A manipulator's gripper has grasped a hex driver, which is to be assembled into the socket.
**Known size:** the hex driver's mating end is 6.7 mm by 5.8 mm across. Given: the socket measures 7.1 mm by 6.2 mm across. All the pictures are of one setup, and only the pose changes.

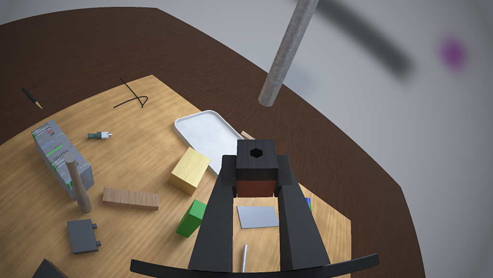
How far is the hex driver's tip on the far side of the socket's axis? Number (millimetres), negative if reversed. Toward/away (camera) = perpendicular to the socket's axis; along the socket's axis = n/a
3.2
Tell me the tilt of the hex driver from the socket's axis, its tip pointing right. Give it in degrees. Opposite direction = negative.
-18
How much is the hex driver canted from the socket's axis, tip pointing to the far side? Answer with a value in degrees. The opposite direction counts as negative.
-3
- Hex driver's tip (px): (264, 103)

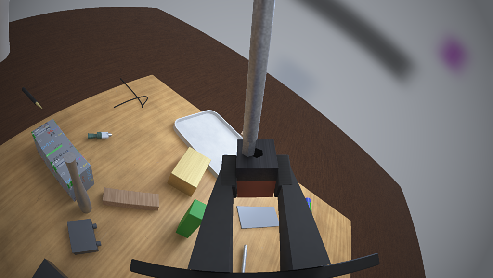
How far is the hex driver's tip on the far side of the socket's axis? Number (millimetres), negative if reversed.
-0.3
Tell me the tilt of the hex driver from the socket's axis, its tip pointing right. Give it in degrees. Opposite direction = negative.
-4
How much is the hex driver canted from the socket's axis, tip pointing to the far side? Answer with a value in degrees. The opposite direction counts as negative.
3
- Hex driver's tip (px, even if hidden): (248, 152)

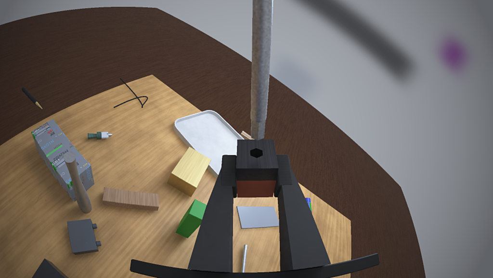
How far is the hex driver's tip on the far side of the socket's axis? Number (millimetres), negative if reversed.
0.0
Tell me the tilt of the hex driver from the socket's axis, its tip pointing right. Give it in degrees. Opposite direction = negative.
0
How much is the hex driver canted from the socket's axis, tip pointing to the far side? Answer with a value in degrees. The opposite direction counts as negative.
0
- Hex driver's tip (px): (257, 136)

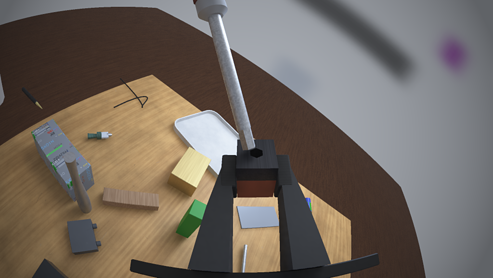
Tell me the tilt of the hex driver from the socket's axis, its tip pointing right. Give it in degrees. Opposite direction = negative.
17
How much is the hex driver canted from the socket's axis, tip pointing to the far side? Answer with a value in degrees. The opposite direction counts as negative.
-30
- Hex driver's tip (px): (249, 148)

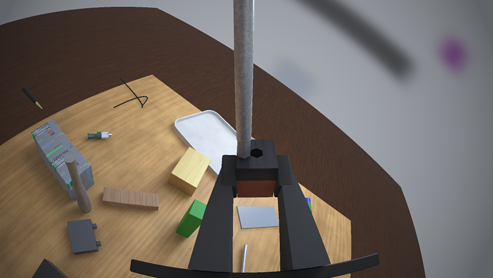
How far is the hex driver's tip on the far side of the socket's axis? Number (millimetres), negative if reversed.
-1.7
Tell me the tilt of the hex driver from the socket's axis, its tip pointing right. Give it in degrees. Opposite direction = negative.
0
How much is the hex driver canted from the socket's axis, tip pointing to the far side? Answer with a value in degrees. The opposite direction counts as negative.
0
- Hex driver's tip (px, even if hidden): (243, 154)

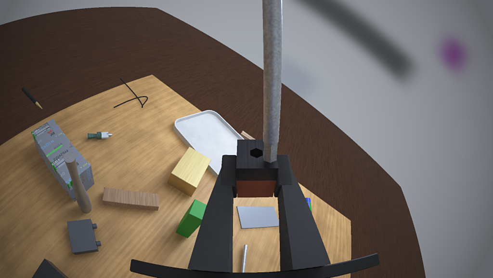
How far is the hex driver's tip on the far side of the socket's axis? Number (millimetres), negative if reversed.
-5.2
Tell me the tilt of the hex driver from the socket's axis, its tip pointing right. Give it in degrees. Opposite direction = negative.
3
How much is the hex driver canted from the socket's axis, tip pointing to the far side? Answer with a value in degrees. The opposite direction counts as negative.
-7
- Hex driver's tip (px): (269, 158)

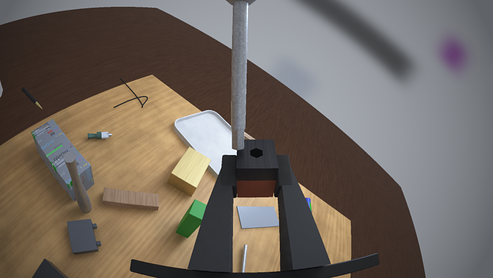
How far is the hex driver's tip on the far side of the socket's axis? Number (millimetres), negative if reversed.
1.0
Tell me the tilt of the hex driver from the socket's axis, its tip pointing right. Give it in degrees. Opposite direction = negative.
-1
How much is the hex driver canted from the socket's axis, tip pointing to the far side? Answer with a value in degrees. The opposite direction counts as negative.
-20
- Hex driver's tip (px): (237, 148)

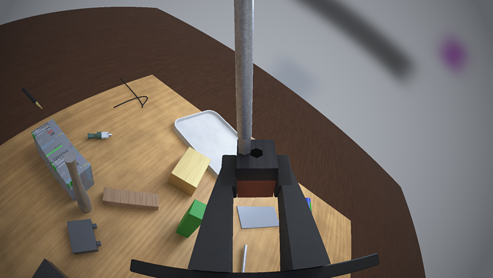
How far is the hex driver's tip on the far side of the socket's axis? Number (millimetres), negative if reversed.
0.8
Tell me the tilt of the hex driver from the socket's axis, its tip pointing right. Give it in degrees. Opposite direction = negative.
0
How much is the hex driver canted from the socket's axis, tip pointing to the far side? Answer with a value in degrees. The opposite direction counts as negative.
-2
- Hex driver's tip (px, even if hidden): (244, 151)
